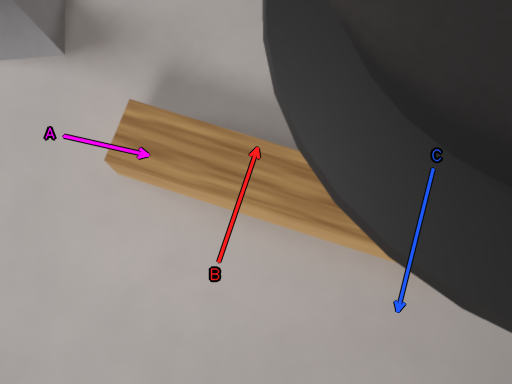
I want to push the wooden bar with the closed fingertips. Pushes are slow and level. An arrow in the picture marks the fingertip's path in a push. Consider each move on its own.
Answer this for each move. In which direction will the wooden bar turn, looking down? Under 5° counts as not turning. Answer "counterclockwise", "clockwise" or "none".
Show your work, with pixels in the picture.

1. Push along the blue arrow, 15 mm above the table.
Center of mass: (287, 189)
Path: (432, 169) to (397, 310)
Looking along the push, its line passes 75 mm left of the center of mass.
Pushing on the left turns it clockwise.
Answer: clockwise

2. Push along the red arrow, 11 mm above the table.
Center of mass: (287, 189)
Path: (218, 261) to (257, 148)
Looking along the push, its line passes 24 mm left of the center of mass.
Pushing on the left turns it clockwise.
Answer: clockwise
